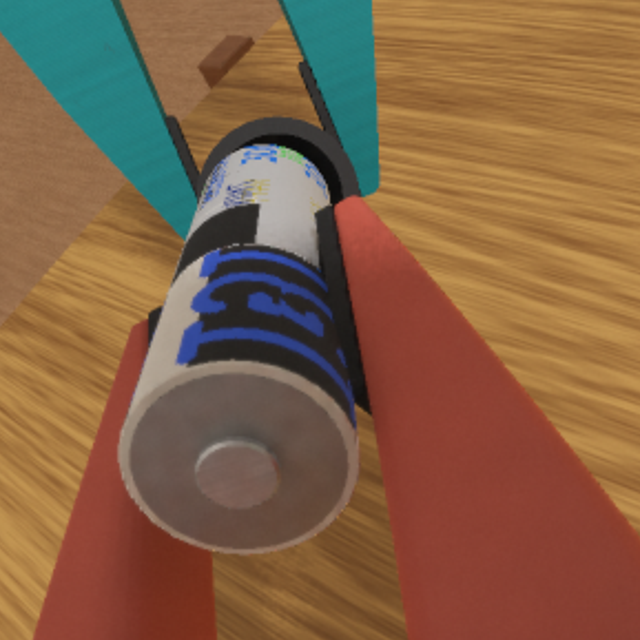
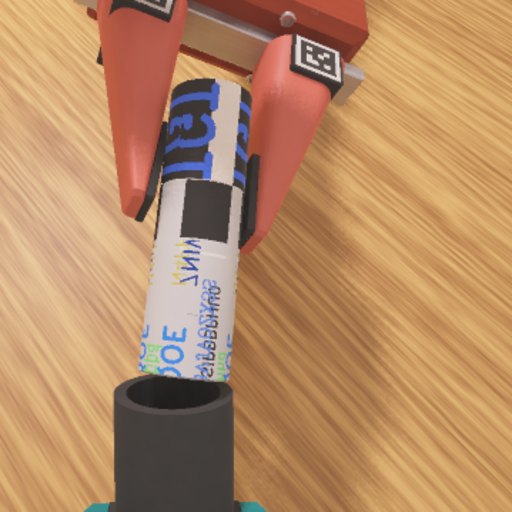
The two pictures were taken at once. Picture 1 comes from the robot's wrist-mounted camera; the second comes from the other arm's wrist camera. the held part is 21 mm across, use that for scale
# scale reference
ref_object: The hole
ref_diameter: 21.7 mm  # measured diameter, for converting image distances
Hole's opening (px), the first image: (278,198)
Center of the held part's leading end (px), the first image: (266,206)
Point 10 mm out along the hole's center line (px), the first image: (277,199)
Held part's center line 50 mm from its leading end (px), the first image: (250,355)
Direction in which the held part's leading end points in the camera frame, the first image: [0.06, -0.43, 0.90]
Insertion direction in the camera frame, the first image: [0.05, -0.15, 0.99]
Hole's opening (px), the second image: (173,391)
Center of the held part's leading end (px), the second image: (183,376)
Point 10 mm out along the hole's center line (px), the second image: (172,347)
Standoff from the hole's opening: 3.3 mm
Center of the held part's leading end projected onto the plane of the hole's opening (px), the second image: (183,390)
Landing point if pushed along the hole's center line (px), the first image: (266,205)
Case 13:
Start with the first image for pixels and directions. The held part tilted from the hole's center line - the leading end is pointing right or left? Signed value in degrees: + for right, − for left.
1
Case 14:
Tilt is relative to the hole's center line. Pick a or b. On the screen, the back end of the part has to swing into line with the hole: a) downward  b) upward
b
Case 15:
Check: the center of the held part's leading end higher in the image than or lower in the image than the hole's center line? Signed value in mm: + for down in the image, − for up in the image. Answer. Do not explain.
1.3
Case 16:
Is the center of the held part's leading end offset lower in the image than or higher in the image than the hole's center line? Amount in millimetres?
Lower, 1.3 mm
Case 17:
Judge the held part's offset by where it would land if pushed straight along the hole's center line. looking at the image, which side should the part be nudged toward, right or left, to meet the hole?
right
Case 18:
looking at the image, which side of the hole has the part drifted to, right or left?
left
